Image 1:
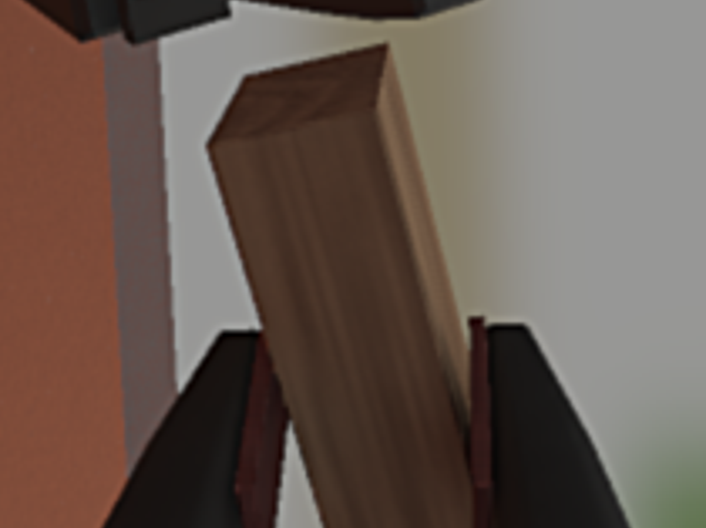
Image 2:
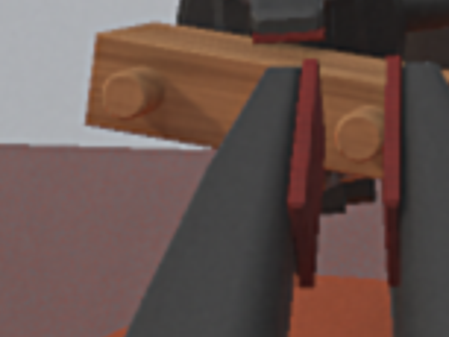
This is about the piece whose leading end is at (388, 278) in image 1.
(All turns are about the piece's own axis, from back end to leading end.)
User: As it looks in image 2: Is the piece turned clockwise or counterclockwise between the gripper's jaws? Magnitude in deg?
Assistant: 12° clockwise
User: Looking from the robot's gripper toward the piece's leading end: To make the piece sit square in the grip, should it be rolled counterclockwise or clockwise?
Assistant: clockwise
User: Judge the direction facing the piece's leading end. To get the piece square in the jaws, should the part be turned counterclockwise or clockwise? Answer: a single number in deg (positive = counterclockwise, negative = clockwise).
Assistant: 12
